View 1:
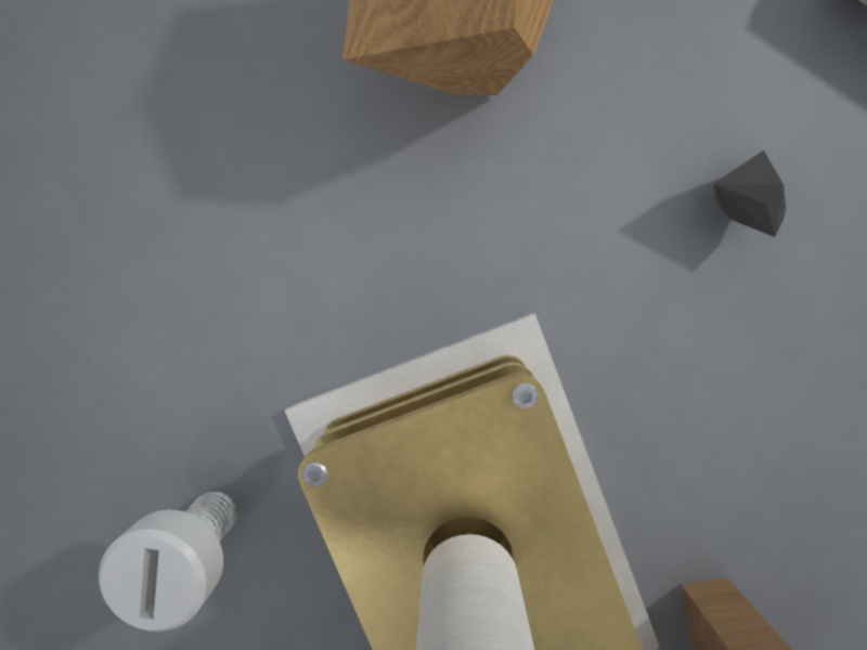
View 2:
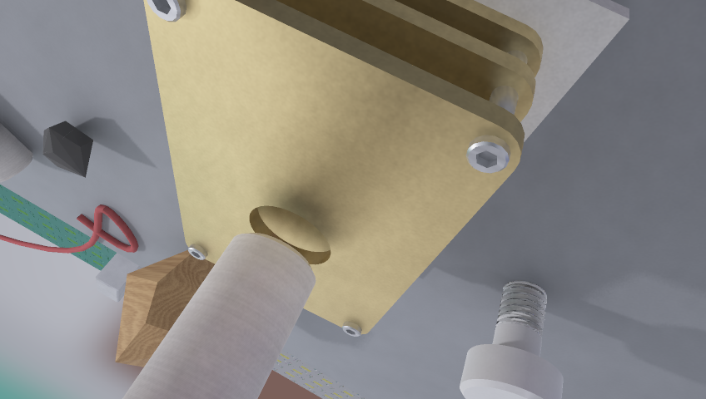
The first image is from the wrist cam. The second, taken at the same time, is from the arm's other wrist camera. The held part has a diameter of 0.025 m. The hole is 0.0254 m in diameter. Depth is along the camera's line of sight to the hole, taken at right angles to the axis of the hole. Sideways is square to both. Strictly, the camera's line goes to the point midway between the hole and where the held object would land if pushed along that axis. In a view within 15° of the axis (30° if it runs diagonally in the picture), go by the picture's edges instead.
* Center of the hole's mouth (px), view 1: (468, 560)
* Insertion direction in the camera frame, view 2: [0.37, -0.71, 0.59]
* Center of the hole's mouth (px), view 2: (289, 236)
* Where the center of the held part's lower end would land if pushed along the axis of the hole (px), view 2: (289, 236)
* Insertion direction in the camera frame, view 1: [0.03, -0.12, 0.99]
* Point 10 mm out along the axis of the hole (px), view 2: (272, 265)
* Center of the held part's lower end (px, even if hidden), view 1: (469, 576)
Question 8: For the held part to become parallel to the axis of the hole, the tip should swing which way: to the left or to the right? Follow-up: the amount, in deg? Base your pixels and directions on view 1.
0°
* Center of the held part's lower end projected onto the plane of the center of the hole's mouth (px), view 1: (468, 560)
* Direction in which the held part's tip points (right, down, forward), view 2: [0.37, -0.72, 0.59]
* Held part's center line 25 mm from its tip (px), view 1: (474, 641)
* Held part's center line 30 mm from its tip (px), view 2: (213, 363)
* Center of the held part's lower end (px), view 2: (276, 258)
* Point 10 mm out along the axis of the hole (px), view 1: (469, 581)
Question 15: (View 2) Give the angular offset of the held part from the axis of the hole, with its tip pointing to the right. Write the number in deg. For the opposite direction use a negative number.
0
